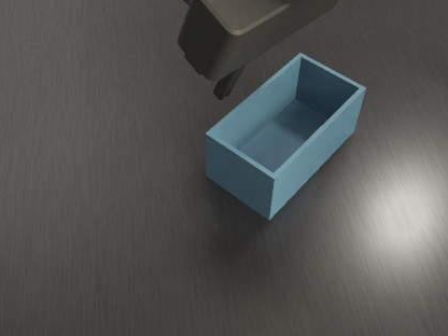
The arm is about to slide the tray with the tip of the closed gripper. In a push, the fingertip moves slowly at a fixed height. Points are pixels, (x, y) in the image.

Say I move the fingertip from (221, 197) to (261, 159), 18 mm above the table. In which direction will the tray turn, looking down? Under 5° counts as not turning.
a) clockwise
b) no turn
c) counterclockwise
b
